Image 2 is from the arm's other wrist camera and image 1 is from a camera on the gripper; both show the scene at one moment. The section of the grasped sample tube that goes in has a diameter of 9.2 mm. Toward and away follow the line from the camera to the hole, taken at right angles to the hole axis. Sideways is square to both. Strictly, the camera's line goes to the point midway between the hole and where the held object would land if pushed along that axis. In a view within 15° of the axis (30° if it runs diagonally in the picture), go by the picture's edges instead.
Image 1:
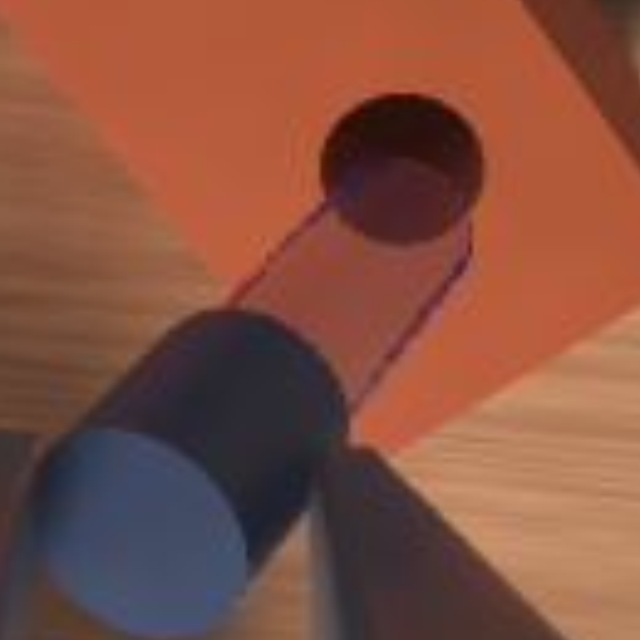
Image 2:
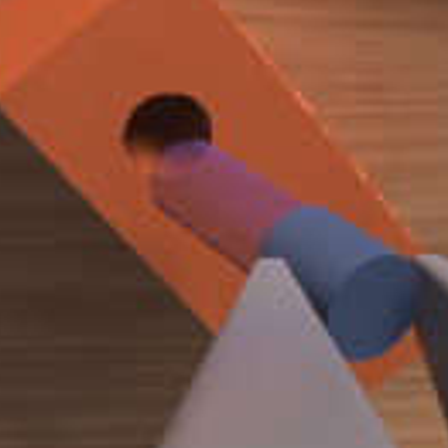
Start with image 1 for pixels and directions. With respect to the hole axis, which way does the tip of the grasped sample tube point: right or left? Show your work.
Tip at [406, 222]
30 mm back along its center line: [198, 463]
If it were straight, that would be at [410, 495]
The difference has a component of 213.1 px left
At about 21.28 px/mm, that's 213.1 / 21.28 = 10.0 mm
Its tail end leans asin(10.0 / 30) = 19° that way, so its tip points right
So: Right
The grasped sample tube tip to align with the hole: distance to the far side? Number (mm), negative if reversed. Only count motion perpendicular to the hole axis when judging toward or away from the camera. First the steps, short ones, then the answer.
Image 1: tip at [406, 222], hole at [402, 170]
Image 2: tip at [182, 175], hole at [168, 134]
Let g be the gap along the axis, d the offset away from image 1's camera, and s the offset to the right in image 1
s ≈ 0.2 mm
In image 1 it looks 3.2 mm out along the axis: 0.4 g + 0.92 d = 3.2
In image 2 it looks 5.0 mm out along the axis: 0.39 g - 0.88 d - 0.28 s = 5.0
Solving: g = 10.5 mm, d = -1.1 mm
So: 1.1
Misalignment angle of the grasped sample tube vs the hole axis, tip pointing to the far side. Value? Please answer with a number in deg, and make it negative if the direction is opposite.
2
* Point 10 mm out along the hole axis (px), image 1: [403, 235]
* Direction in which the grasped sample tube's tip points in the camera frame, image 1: [0.42, -0.37, 0.83]
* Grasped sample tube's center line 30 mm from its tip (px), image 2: [333, 279]
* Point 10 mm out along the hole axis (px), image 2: [182, 165]
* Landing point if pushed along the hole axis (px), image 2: [167, 143]
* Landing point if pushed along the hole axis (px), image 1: [404, 155]
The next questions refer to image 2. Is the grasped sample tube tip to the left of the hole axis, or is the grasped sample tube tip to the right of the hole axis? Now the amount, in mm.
Left, 0.5 mm
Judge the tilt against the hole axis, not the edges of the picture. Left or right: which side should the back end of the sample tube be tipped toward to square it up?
Left
